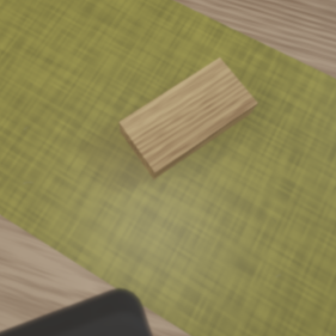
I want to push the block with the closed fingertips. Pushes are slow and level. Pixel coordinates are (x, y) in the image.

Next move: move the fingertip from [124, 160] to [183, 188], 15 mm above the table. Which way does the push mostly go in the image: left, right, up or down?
right

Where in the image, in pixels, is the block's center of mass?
[187, 117]

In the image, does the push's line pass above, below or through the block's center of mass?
Below it

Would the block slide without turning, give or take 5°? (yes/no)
no
